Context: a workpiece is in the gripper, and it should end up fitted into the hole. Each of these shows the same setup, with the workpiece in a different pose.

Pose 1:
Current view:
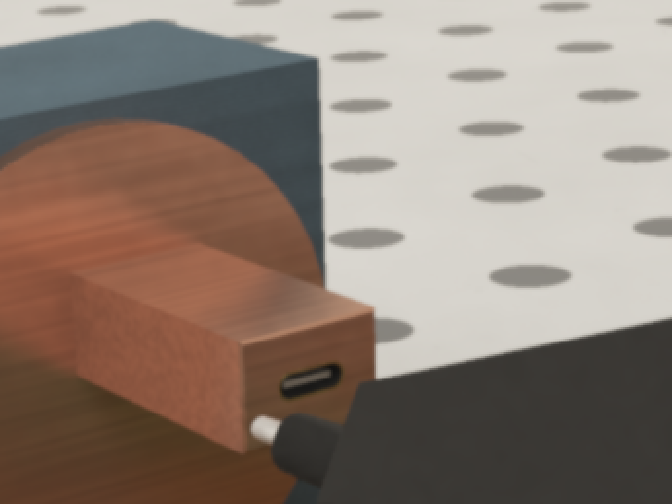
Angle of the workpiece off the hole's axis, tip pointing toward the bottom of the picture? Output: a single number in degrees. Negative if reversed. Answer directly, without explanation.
0.5
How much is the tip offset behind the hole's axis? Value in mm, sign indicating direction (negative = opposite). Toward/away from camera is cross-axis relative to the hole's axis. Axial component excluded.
-11
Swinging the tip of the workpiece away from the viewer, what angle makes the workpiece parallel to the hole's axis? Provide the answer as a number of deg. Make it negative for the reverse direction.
-3.9
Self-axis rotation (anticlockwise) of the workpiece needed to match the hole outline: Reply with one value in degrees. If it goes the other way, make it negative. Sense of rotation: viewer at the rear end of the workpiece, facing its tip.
26.6
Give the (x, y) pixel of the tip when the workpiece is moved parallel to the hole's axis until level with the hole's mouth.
(220, 406)

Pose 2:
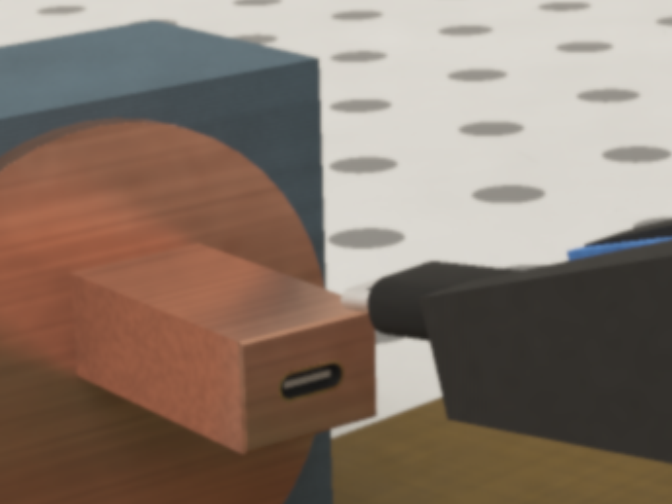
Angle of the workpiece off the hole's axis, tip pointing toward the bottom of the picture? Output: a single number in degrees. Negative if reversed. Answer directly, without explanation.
7.4
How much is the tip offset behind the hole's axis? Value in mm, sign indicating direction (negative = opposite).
0
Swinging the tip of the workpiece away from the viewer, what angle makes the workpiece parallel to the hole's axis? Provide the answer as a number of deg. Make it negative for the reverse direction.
-1.7
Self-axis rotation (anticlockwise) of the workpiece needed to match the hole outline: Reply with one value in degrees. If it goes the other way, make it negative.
-3.2
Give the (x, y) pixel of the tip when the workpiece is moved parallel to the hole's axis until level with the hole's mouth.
(351, 286)

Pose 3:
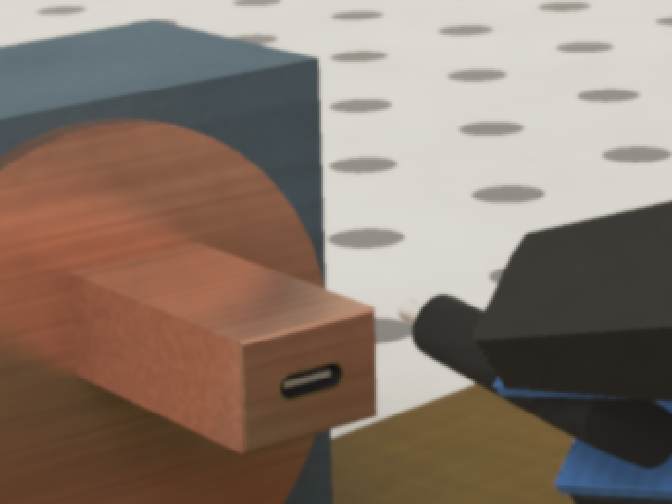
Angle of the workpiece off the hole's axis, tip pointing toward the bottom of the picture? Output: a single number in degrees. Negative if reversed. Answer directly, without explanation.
-4.5
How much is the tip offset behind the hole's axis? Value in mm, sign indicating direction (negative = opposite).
-8
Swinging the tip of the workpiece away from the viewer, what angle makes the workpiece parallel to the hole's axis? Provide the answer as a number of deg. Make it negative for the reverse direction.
-10.7
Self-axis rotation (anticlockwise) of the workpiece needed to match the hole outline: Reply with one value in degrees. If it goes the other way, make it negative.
33.4
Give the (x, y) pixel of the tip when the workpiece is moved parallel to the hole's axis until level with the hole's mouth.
(294, 272)

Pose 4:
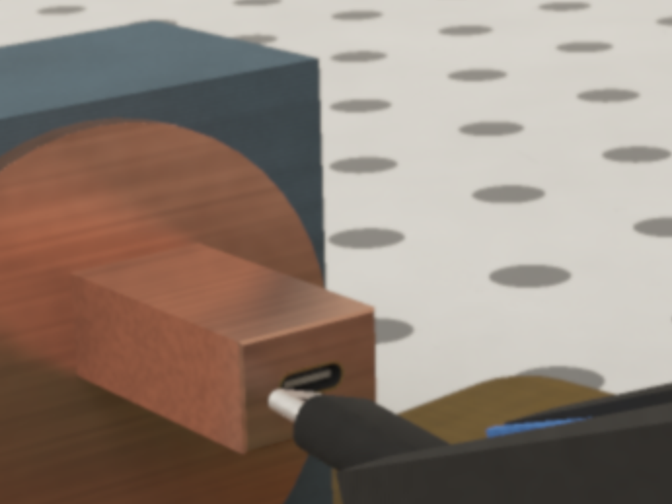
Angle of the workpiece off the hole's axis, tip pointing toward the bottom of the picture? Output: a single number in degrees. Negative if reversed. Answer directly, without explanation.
-4.6
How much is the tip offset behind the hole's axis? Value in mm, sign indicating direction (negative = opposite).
-5
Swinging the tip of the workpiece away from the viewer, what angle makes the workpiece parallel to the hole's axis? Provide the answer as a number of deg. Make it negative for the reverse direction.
4.5
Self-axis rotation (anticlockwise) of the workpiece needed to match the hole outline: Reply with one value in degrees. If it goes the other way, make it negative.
18.5
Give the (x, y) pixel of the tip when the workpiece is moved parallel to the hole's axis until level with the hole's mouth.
(272, 391)

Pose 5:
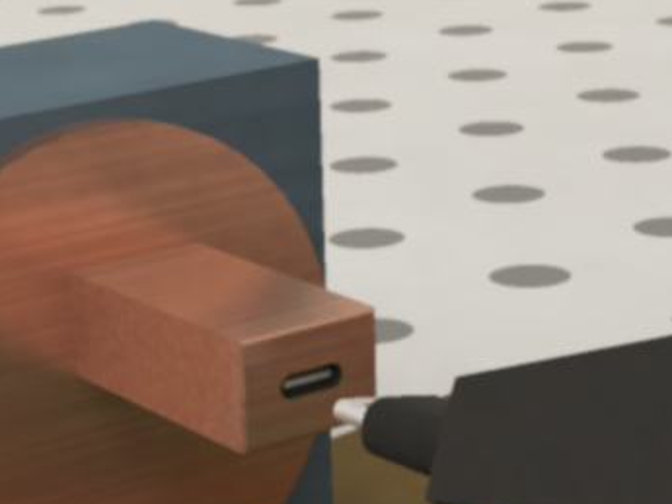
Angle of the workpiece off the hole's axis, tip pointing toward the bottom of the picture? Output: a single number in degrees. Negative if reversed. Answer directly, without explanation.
1.5
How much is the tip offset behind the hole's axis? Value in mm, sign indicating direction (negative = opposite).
-1
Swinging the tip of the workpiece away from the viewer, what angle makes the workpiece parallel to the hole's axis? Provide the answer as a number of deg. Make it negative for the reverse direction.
1.3
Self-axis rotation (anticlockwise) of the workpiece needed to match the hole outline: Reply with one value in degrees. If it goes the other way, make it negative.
12.1
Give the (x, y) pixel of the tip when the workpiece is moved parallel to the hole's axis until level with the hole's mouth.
(300, 382)

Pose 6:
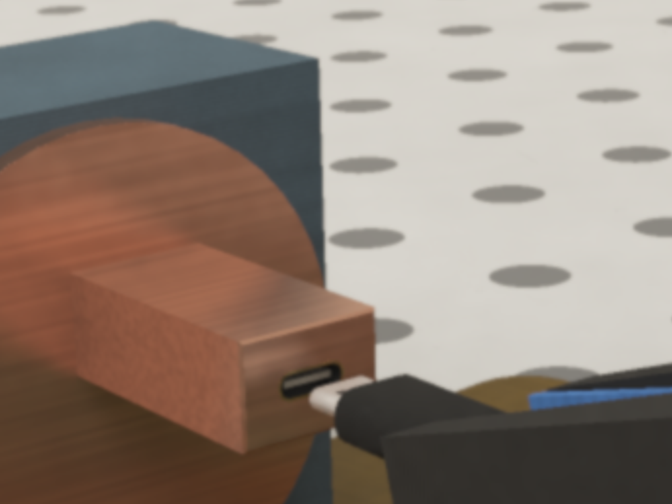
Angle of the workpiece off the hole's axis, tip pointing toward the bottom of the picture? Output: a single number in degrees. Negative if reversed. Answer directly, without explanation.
0.0
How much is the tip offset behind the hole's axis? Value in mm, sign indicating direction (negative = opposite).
0
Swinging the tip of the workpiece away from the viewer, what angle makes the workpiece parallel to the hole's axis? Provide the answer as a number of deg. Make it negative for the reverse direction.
0.0
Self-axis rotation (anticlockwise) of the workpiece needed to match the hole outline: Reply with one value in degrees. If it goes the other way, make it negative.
0.0
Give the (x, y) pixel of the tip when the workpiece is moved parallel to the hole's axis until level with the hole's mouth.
(311, 380)
